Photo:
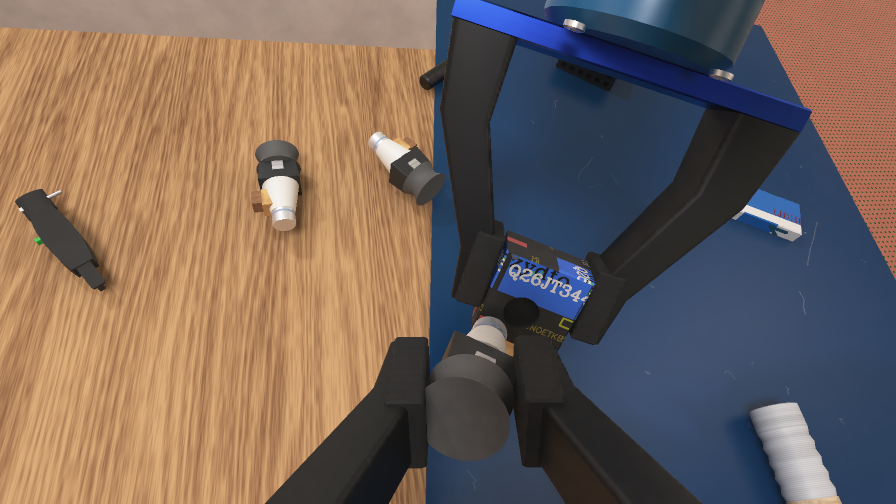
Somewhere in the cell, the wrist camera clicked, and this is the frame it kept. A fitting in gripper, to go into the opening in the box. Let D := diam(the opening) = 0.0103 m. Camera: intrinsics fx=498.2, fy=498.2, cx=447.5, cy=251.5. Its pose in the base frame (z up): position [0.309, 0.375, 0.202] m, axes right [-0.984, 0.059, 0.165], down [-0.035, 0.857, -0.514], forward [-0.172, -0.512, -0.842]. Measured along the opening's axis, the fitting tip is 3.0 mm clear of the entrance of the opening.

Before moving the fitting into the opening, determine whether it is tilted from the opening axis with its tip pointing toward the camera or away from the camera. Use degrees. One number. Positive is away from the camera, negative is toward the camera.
5

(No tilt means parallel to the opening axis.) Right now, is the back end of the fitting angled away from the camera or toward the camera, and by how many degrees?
Toward the camera, 5 degrees

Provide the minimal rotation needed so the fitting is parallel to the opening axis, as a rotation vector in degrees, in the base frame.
[-4, -3, 6]

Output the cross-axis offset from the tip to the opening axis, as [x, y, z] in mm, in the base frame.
[-7.9, -1.6, 5.9]

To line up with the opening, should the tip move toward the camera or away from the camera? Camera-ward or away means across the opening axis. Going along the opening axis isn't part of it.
Toward

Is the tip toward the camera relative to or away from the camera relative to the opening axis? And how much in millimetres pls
4.6 mm away

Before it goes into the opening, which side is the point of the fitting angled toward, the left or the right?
It's angled toward the right.

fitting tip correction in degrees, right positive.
-6

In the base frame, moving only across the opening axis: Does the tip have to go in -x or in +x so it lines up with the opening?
-x
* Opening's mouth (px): (521, 313)
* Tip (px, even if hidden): (489, 331)
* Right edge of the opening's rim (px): (539, 313)
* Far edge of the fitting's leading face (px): (489, 346)
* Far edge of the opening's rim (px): (520, 328)
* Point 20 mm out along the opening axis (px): (523, 352)
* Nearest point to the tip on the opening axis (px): (521, 318)
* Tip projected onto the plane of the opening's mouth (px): (490, 326)
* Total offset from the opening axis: 9.9 mm
